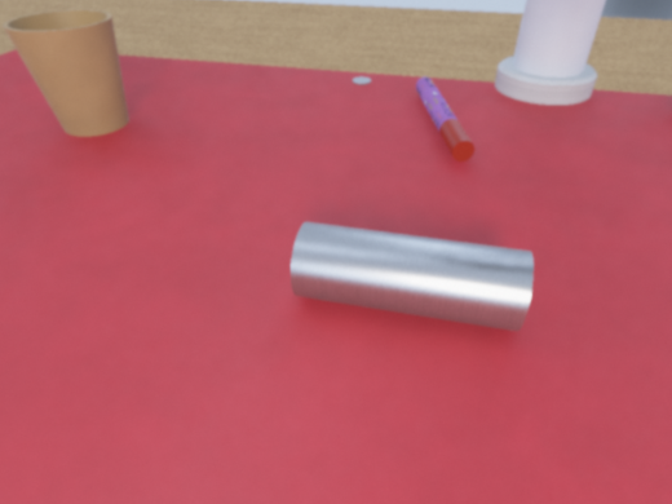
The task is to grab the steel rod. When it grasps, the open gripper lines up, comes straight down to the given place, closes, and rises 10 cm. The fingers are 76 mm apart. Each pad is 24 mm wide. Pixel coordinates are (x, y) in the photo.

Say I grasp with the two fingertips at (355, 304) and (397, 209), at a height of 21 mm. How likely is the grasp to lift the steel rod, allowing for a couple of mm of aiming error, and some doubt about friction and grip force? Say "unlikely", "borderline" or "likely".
borderline
